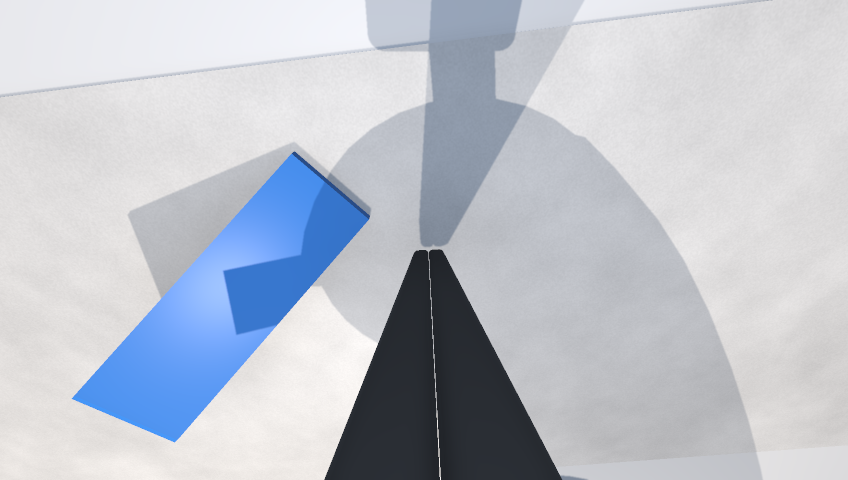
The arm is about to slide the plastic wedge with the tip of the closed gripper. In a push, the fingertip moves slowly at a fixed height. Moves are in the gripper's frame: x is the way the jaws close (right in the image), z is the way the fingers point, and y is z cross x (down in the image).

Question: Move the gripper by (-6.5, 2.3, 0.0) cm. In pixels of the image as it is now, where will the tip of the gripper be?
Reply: (266, 319)

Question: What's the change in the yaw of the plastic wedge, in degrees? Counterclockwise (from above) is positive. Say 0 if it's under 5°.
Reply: 0

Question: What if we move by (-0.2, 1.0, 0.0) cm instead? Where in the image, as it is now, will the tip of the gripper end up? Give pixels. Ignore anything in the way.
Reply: (425, 283)

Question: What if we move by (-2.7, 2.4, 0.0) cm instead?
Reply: (362, 316)

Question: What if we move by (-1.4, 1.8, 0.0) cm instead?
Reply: (393, 302)
